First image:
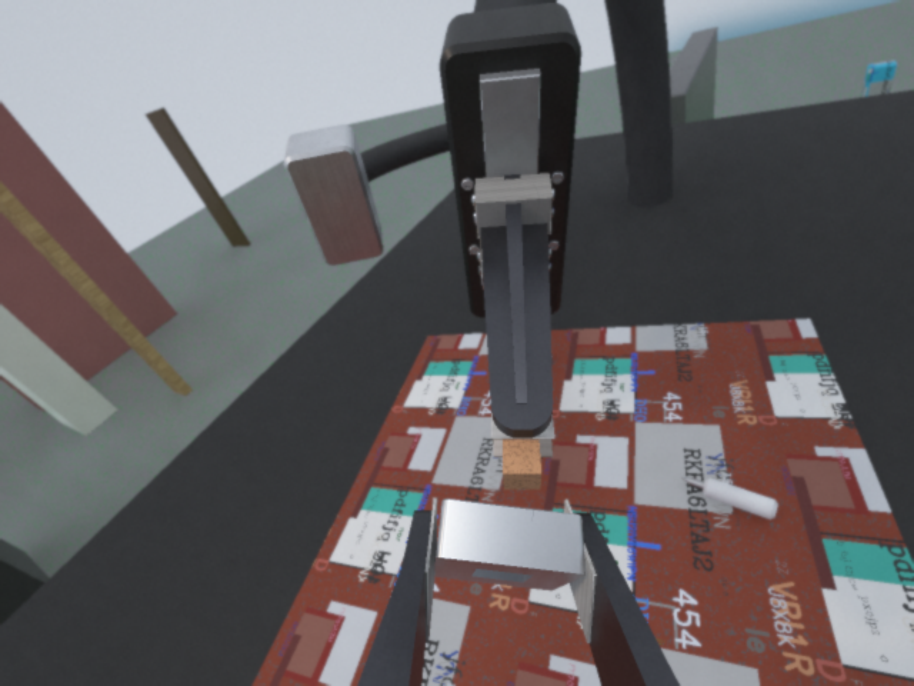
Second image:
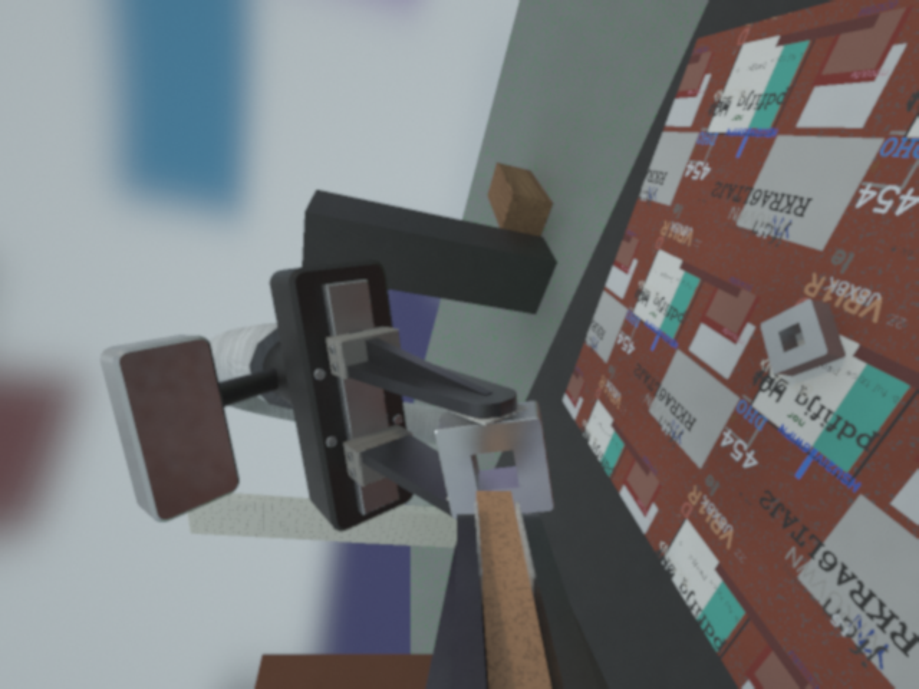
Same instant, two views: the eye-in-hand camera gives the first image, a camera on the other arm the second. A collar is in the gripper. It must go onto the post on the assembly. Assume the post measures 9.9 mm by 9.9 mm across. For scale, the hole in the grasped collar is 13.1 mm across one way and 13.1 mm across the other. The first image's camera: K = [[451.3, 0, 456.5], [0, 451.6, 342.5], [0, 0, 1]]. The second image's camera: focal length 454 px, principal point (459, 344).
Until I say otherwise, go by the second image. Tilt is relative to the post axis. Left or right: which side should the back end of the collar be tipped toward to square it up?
Left
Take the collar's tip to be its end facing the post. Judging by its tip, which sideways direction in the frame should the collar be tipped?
Right
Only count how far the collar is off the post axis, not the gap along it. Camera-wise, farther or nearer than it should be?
Nearer
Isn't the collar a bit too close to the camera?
Yes
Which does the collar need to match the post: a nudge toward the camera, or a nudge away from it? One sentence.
It needs a nudge away from the camera.
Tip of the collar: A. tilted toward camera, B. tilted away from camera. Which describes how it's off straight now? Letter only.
B
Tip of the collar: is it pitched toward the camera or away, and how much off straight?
Away, 2°
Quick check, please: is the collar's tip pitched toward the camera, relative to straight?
No
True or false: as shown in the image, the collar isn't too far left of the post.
True
